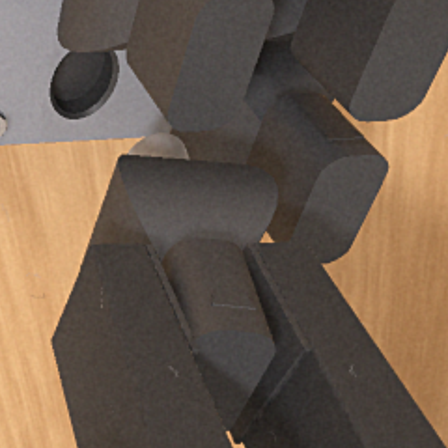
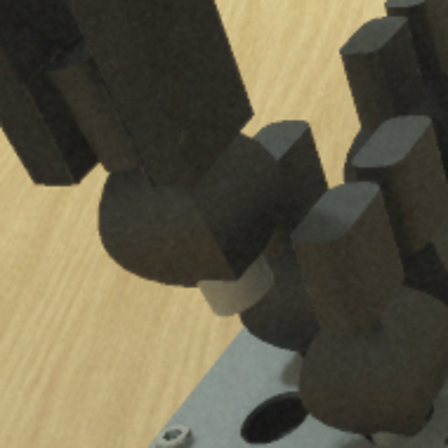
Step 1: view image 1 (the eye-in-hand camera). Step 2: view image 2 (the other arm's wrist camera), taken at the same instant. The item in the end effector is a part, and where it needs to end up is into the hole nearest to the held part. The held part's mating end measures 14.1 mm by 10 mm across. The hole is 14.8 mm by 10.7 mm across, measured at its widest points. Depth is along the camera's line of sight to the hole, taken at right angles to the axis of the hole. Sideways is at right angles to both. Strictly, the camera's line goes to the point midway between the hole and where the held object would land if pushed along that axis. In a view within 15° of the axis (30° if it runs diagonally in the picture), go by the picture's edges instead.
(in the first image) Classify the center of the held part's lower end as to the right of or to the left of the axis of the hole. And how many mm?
Right, 2.0 mm

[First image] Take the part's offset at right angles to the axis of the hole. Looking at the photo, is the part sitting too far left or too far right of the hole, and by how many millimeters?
Too far right, 2.0 mm

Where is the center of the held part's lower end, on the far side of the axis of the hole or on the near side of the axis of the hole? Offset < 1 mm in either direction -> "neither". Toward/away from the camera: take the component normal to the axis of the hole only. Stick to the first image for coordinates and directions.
Far side

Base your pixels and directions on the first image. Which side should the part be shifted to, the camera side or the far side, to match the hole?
The camera side, 2.5 mm.

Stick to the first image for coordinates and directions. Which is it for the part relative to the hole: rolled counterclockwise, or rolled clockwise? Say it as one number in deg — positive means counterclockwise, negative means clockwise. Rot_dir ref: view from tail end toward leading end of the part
-3

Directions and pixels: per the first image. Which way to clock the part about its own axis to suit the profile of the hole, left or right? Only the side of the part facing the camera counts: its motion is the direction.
Left

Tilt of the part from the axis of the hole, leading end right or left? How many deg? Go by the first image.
Right, 9°

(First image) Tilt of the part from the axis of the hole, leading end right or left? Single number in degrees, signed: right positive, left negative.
+9

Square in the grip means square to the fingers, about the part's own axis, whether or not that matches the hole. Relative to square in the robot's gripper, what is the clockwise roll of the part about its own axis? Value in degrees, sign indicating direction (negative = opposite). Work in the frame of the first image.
0

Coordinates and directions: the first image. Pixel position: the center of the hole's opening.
[84, 81]

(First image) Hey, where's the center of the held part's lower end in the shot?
[151, 166]

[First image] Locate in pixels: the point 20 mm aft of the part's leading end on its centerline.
[172, 243]

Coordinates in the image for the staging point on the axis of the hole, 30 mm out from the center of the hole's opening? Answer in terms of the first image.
[138, 171]

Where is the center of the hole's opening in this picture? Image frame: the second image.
[276, 417]

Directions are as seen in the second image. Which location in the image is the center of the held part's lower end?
[244, 295]

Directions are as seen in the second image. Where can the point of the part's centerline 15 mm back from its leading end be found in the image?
[203, 223]

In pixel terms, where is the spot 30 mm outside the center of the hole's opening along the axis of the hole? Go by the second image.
[226, 281]

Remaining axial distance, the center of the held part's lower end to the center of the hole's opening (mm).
27.8 mm

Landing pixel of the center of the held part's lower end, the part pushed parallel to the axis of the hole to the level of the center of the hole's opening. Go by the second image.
[289, 420]

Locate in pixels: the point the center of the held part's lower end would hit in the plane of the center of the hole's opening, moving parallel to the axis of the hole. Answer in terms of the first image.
[100, 84]
